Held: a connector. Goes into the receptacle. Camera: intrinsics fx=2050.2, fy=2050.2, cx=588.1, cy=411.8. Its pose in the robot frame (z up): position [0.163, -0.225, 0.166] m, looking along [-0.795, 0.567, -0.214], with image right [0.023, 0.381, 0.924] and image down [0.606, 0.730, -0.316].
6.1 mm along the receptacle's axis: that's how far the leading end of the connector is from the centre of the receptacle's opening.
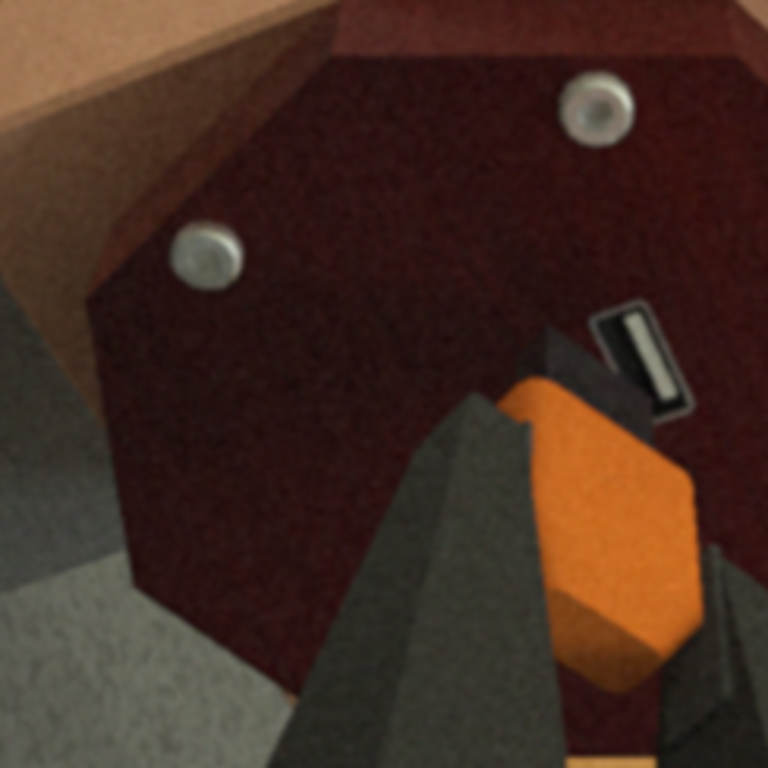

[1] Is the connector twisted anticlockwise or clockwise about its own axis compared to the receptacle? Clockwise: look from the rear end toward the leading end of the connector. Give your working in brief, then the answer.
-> Across its leading end, its midline runs from (531, 340) to (636, 412)
Matched to the receptacle, that would run from (557, 323) to (610, 428)
So it's rolled about 27° anticlockwise
So: Anticlockwise
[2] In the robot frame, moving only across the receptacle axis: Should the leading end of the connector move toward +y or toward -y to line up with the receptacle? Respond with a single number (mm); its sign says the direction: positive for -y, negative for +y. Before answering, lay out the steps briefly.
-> Move to the right ≈ 5.2 mm, along [0.01, 0.35, 0.94]
Move away from the viewer ≈ 3.0 mm, along [0.04, 0.94, -0.35]
y: 5.2 × 0.35 + 3.0 × 0.94 = 4.6 mm
So: -4.6
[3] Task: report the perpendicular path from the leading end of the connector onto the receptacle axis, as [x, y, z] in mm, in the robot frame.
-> [0.2, 4.6, 3.8]
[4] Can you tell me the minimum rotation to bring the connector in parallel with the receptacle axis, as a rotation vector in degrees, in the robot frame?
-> [0, 0, 0]
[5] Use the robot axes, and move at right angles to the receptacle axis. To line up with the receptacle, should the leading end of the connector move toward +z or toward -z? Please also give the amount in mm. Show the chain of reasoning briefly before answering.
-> Move to the right ≈ 5.2 mm, along [0.01, 0.35, 0.94]
Move away from the viewer ≈ 3.0 mm, along [0.04, 0.94, -0.35]
z: 5.2 × 0.94 + 3.0 × -0.35 = 3.8 mm
So: +z, 3.8 mm
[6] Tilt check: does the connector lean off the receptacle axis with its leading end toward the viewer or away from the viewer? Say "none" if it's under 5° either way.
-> none
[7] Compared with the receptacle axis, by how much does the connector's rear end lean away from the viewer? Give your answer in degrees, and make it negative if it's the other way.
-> 0
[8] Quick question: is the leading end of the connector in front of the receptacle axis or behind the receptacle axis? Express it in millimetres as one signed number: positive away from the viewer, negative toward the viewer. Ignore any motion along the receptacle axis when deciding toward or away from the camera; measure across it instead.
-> -3.0
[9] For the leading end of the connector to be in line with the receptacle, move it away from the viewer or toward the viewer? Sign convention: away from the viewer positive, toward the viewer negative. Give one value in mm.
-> 3.0
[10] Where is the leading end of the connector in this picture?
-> (584, 376)
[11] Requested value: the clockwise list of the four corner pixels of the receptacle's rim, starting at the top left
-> (592, 320), (642, 303), (690, 407), (643, 423)
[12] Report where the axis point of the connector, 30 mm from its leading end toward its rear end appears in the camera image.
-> (586, 599)
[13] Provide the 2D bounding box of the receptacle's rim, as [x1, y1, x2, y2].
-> [592, 303, 690, 423]
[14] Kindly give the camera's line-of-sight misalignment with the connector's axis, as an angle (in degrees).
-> 34°
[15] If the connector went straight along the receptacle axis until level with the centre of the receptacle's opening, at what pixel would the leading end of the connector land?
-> (583, 338)
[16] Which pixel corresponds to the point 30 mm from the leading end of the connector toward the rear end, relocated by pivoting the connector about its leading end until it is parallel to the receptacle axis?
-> (586, 599)
